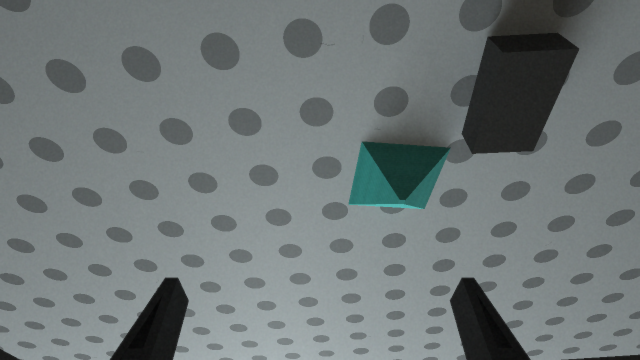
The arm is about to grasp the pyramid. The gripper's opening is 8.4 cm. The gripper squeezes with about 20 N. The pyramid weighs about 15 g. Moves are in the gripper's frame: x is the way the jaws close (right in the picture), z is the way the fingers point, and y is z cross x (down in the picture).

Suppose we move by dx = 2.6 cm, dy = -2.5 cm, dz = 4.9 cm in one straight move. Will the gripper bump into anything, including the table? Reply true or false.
false
